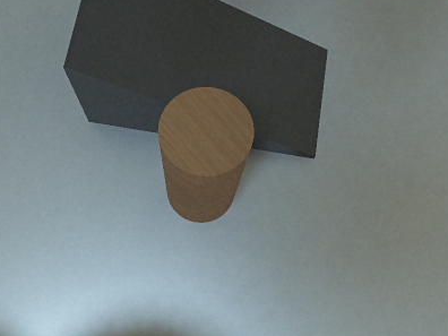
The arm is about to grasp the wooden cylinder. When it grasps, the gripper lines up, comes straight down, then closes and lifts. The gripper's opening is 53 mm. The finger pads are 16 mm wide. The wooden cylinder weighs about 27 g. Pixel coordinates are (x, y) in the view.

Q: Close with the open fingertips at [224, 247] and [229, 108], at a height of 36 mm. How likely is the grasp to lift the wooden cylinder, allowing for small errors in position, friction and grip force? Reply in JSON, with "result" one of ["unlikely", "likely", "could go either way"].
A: {"result": "likely"}
